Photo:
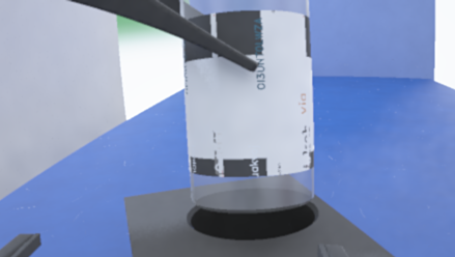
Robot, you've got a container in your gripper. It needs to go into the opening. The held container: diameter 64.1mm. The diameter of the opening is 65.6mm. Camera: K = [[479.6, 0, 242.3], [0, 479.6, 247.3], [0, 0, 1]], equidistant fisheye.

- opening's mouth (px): (252, 212)
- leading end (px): (253, 199)
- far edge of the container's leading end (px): (252, 188)
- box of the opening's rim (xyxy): [190, 192, 315, 238]
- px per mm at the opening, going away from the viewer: 0.7
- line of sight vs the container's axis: 77.8 degrees
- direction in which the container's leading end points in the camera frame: [0.04, 0.95, 0.31]
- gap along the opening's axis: 6.7 mm
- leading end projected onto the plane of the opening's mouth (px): (253, 211)
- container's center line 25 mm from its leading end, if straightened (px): (250, 153)

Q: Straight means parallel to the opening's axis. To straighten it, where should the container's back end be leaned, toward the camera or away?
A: It should be leaned toward the camera.

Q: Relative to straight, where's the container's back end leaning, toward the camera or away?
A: It's leaning away from the camera.

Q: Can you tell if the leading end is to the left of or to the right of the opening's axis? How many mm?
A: 0.6 mm right

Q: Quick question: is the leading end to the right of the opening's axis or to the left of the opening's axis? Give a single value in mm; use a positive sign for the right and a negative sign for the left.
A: +0.6
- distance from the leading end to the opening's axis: 2.1 mm
